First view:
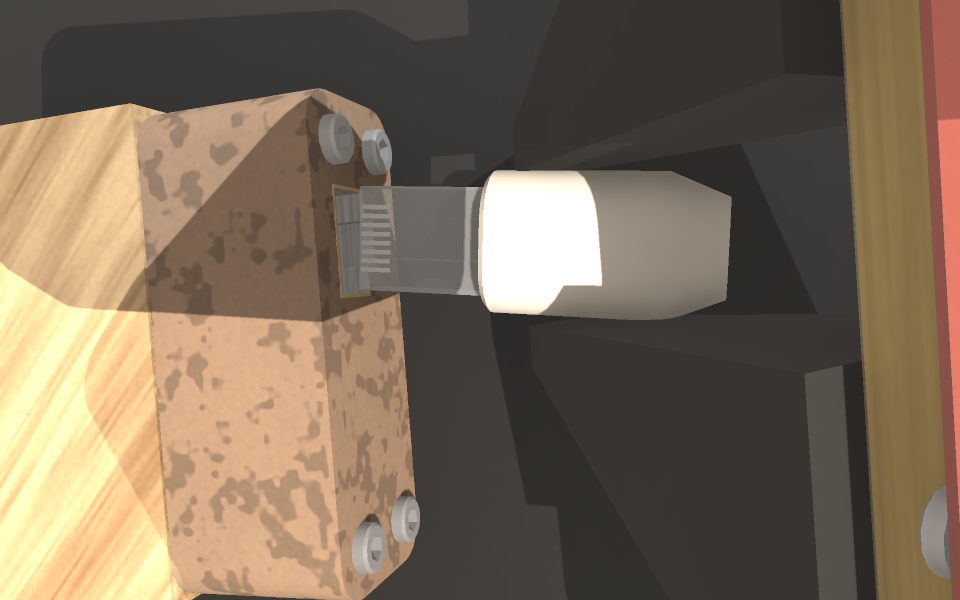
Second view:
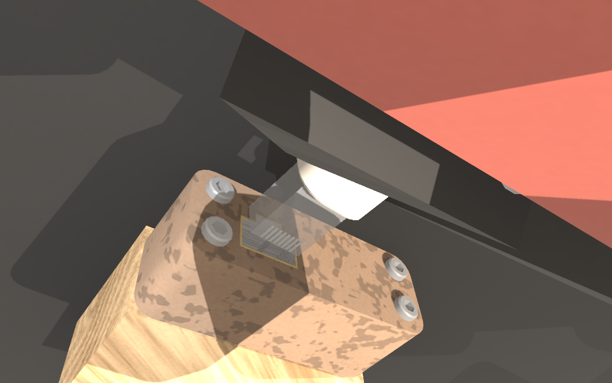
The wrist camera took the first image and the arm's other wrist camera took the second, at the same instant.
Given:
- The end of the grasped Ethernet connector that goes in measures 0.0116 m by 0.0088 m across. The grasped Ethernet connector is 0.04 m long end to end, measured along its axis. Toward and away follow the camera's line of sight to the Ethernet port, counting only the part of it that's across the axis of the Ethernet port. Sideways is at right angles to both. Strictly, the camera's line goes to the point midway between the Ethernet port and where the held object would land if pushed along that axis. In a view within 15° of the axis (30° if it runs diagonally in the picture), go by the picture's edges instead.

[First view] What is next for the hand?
Swing the grasped Ethernet connector's back end 7 deg toward the top of the picture, pivoting on its tip. Turn it 2 deg clockwise, as seen from its back end. Move the grasped Ethernet connector 0.9 mm toward the viewer. Then guide it straight in.
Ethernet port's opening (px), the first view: (352, 242)
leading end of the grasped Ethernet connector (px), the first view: (369, 237)
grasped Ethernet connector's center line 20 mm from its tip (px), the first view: (538, 242)
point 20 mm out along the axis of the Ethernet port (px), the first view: (519, 225)
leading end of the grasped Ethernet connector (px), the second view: (272, 232)
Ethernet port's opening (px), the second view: (269, 242)
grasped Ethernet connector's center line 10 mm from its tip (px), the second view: (308, 201)
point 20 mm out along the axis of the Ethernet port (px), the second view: (333, 174)
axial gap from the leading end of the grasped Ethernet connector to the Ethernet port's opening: 1.9 mm
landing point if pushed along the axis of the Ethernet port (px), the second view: (267, 238)
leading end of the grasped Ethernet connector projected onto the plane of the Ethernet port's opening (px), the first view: (355, 239)
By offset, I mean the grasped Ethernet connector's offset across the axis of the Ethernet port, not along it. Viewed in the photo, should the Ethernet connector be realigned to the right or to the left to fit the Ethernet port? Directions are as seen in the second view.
Right
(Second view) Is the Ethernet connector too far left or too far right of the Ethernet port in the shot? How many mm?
Left, 0.8 mm
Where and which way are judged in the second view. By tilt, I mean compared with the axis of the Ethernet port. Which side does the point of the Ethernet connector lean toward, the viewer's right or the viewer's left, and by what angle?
The viewer's left, 5°
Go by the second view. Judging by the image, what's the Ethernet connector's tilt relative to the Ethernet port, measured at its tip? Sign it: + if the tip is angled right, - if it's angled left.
-5°
